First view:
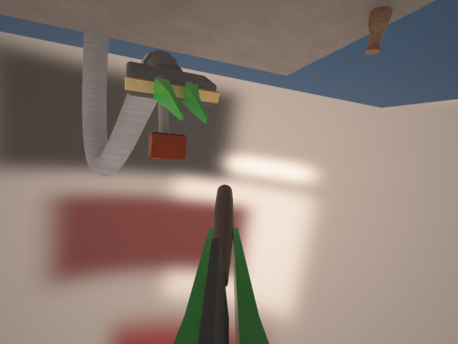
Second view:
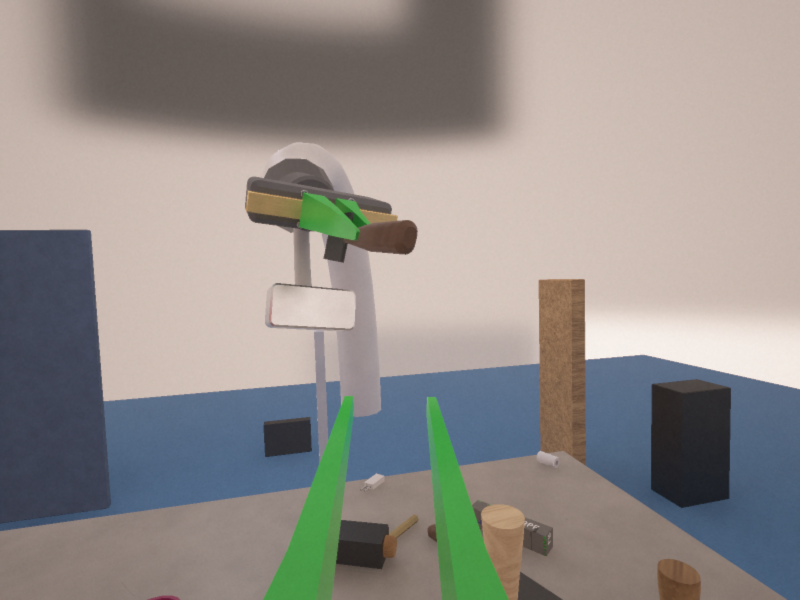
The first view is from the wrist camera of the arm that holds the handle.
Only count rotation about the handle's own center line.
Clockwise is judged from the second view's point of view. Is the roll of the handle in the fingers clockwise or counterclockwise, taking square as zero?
clockwise
